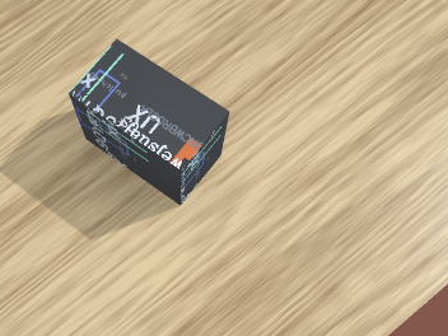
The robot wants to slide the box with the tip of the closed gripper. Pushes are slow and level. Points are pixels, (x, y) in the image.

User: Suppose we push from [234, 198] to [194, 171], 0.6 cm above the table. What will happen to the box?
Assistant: It slides along with almost no turn.

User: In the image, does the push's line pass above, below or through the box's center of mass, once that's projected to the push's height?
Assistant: Through it

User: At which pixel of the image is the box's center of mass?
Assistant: [150, 126]

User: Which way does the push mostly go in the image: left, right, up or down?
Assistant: left
